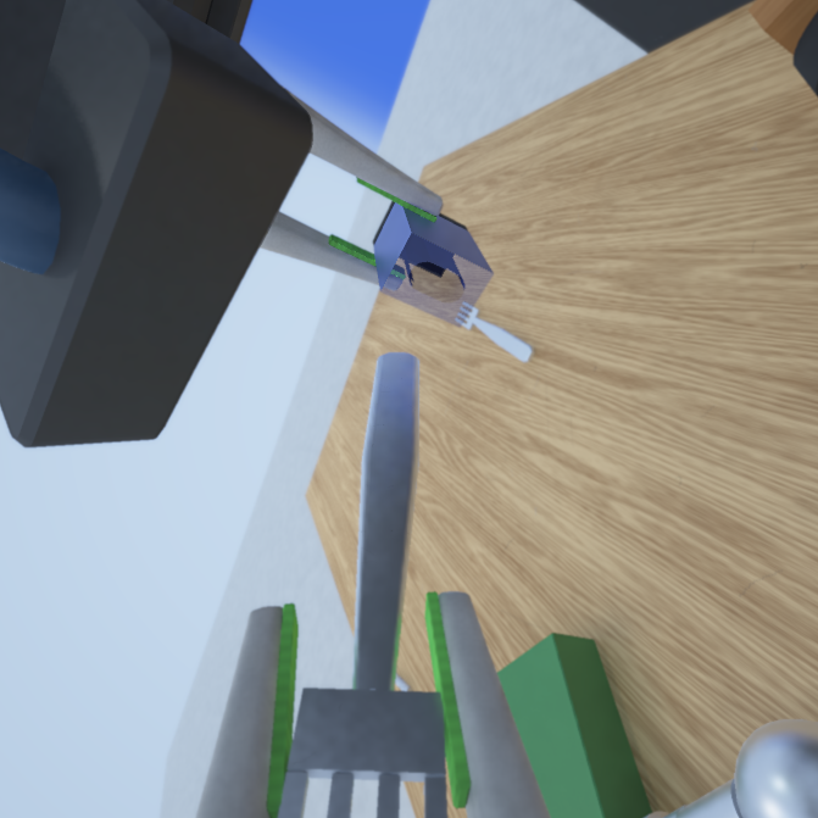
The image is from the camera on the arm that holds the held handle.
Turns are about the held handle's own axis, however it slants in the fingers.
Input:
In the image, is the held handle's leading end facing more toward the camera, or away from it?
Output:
away
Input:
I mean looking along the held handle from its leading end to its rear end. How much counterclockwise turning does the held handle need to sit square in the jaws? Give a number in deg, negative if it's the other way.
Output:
-1
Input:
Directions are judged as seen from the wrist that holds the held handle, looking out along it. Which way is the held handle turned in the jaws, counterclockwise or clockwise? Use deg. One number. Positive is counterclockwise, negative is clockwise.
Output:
-1
